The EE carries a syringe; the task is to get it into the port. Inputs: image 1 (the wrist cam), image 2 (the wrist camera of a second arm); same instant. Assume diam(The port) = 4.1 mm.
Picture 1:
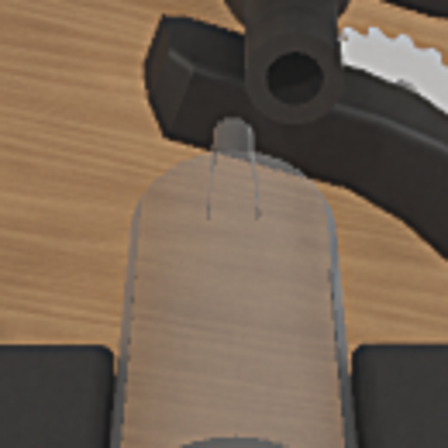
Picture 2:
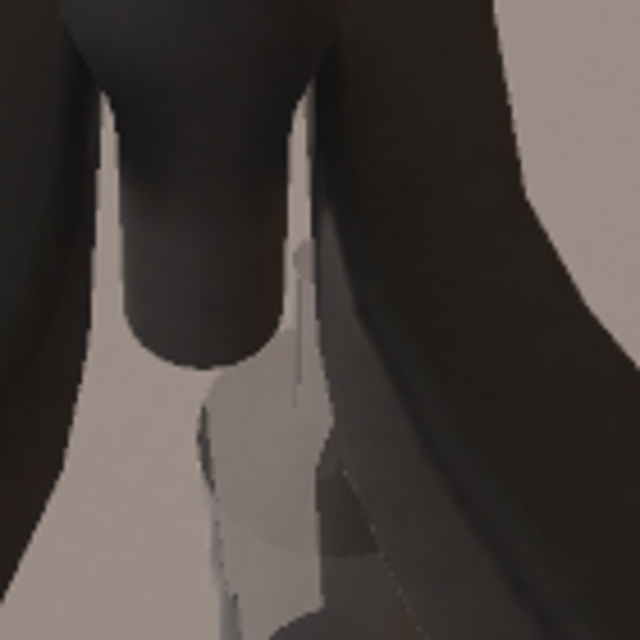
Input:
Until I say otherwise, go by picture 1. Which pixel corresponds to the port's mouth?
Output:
(294, 78)
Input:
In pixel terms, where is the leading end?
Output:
(233, 135)
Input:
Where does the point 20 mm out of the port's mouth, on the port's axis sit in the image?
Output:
(303, 209)
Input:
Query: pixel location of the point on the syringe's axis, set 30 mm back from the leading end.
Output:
(233, 392)
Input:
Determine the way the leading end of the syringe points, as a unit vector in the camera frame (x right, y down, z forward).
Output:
[-0.03, -0.54, 0.84]
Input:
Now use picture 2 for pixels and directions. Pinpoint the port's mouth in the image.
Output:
(203, 300)
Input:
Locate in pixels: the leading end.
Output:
(325, 259)
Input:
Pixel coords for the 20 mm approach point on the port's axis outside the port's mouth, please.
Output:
(203, 532)
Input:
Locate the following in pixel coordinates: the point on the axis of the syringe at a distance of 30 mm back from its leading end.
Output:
(340, 602)
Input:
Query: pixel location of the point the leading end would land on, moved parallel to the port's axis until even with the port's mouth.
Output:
(325, 252)
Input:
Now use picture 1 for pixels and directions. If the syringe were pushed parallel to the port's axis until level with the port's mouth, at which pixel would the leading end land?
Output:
(233, 132)
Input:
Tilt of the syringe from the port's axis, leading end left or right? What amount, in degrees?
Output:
0°
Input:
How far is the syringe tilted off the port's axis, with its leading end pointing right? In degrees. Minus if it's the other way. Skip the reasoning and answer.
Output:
0
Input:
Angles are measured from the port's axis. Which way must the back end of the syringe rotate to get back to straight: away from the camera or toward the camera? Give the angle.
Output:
Toward the camera, 4°
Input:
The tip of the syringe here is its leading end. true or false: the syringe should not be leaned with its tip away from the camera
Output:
false
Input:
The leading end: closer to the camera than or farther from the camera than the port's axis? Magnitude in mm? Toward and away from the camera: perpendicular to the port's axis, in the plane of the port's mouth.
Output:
Farther, 4.2 mm
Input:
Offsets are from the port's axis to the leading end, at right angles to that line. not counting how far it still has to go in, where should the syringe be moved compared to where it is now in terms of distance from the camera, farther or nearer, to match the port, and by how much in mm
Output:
nearer, 4.2 mm
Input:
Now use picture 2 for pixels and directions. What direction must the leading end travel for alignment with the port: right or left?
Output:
Left
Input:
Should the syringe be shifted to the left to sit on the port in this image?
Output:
Yes
